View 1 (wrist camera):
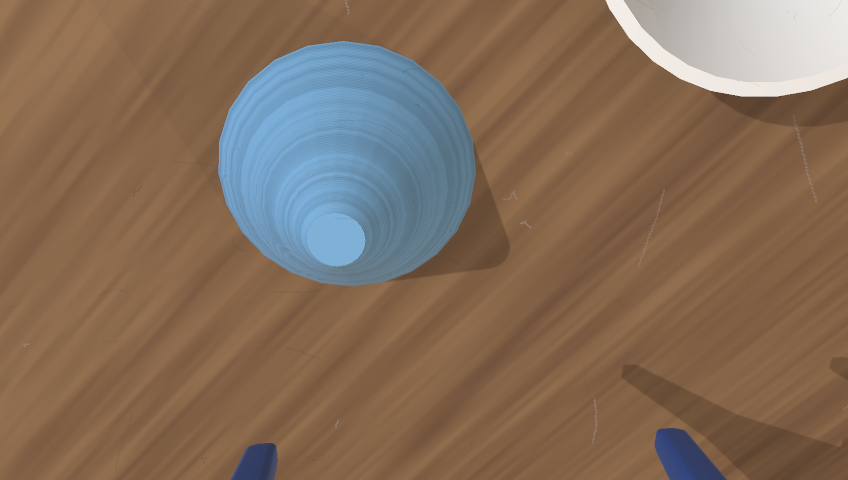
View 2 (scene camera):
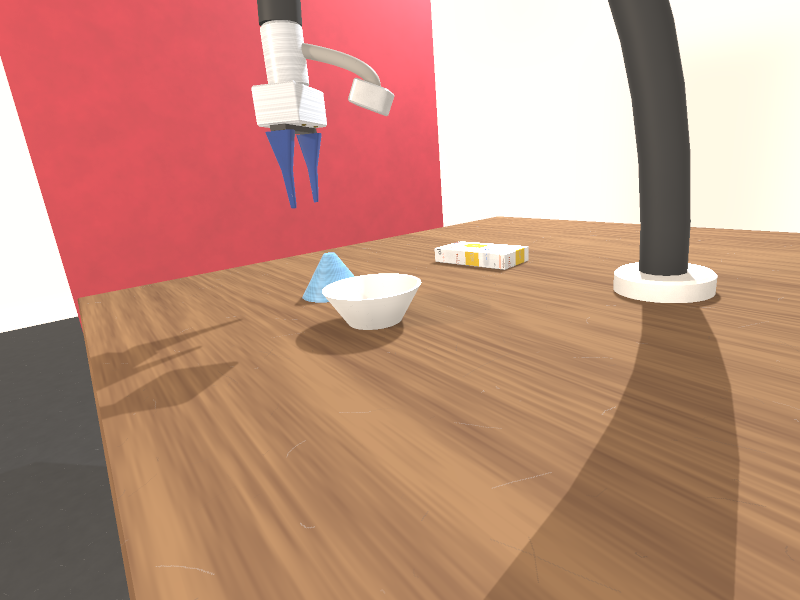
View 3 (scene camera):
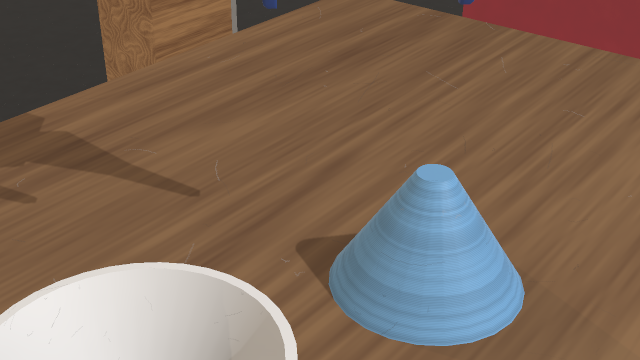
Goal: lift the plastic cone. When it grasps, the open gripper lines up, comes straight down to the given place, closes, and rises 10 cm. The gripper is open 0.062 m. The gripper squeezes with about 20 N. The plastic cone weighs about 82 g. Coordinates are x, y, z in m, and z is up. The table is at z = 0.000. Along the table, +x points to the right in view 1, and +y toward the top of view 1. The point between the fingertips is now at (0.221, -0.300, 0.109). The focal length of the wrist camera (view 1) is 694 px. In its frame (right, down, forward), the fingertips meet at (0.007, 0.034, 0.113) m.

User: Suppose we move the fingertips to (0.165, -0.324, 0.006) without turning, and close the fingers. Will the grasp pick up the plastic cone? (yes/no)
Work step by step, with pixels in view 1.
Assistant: Open fingertips: (152, 288) and (353, 282)
Their height above the table: 0.006 m
Way in: a finger hits the plastic cone at (355, 281).
Answer: no

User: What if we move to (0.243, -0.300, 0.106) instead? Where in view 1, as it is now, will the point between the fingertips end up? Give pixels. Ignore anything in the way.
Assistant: (596, 428)

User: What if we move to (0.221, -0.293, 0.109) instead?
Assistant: (469, 409)

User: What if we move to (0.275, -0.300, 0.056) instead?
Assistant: (672, 285)

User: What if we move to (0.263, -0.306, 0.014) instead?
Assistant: (577, 237)

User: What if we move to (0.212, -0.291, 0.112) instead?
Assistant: (412, 410)

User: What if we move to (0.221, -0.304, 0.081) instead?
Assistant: (453, 364)
